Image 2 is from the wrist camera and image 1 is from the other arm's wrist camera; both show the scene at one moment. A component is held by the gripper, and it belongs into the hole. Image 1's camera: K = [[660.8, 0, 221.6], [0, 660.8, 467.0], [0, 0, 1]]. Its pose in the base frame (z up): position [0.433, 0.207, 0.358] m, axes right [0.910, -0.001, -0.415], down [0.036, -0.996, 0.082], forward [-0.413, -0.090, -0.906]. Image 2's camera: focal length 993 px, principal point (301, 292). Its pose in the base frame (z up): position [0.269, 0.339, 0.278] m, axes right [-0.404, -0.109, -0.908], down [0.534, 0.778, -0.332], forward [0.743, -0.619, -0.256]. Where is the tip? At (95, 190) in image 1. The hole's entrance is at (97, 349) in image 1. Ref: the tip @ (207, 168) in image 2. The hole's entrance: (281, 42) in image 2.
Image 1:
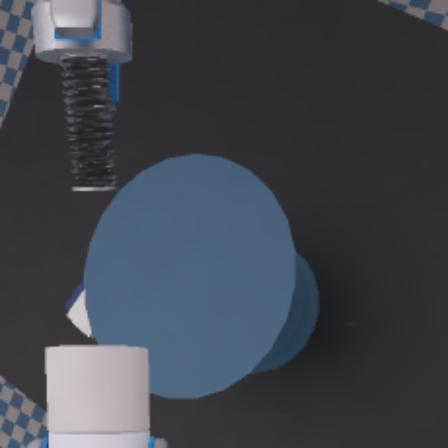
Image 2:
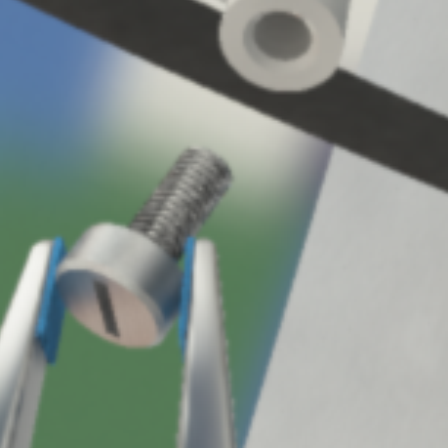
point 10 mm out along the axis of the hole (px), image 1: (96, 294)
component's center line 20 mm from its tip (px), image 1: (84, 54)
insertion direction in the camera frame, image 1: [0.01, 0.99, 0.10]
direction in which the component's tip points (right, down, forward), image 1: [0.01, 0.92, 0.38]
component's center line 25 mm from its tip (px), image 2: (112, 300)
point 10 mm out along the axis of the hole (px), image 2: (271, 85)
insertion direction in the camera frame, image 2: [0.12, -0.77, 0.62]
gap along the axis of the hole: 26 mm
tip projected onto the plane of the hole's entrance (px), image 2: (239, 47)
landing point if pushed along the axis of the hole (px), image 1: (99, 346)

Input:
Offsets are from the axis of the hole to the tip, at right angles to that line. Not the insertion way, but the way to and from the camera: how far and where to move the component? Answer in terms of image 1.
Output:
7 mm farther from the camera

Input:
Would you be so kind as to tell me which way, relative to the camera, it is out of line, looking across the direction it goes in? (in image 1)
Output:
Toward the camera

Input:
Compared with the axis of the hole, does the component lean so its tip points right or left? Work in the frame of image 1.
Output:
right

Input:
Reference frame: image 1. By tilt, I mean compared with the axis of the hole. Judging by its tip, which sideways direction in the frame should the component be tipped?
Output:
Left

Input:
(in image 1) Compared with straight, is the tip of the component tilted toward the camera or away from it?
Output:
The tip is tilted 16° away from the camera.

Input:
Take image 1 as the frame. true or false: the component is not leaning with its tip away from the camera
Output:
false
